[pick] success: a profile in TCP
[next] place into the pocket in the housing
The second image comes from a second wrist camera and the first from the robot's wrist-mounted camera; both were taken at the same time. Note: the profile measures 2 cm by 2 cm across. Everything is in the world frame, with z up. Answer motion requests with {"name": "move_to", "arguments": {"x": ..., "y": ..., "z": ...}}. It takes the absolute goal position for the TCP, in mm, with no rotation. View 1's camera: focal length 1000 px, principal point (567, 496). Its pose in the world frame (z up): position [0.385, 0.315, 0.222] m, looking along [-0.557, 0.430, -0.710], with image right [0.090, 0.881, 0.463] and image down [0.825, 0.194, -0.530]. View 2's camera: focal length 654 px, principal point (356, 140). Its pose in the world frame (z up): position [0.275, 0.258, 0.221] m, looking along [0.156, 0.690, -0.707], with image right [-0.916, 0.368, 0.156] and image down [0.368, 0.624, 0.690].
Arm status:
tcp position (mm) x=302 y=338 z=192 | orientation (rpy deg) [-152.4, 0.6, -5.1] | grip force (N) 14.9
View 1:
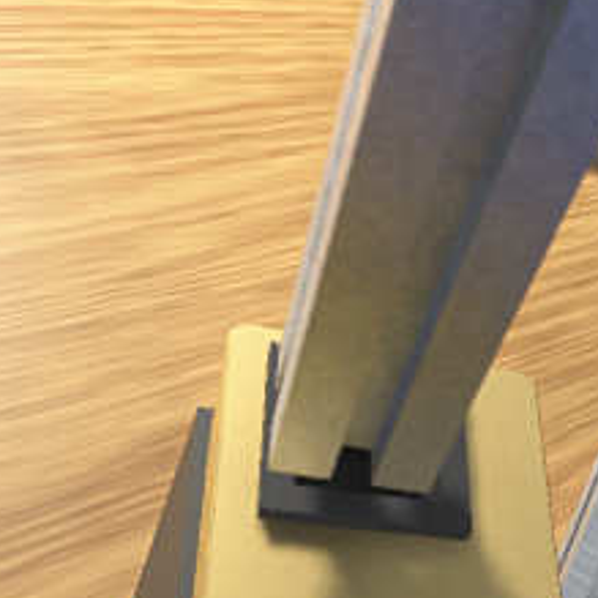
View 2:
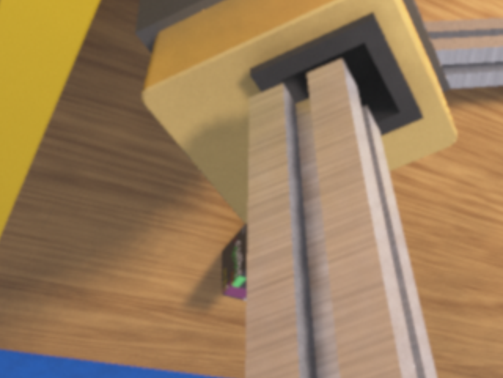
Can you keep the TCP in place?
{"name": "move_to", "arguments": {"x": 302, "y": 338, "z": 192}}
